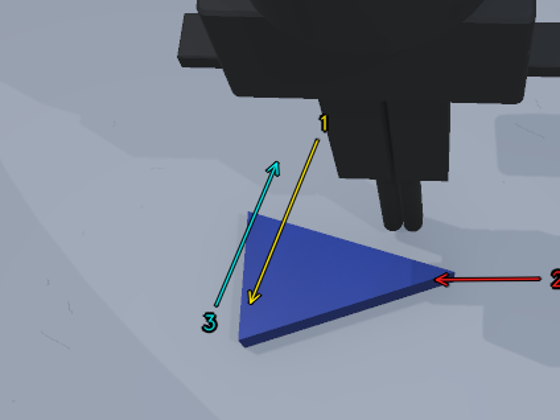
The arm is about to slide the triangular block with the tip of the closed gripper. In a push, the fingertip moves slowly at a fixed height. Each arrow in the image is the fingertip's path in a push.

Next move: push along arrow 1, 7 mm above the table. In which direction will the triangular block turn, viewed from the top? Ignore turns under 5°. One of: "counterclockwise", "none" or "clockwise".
counterclockwise
